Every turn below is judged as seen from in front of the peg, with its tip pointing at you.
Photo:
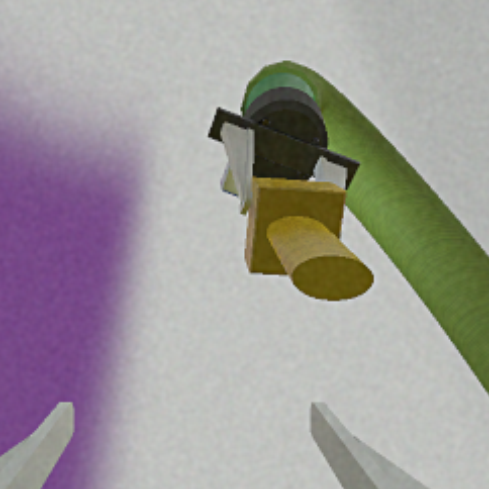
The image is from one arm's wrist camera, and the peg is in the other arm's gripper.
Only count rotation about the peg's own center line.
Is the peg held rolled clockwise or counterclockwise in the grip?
counterclockwise
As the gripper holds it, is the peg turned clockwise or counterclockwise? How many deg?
counterclockwise, 16°
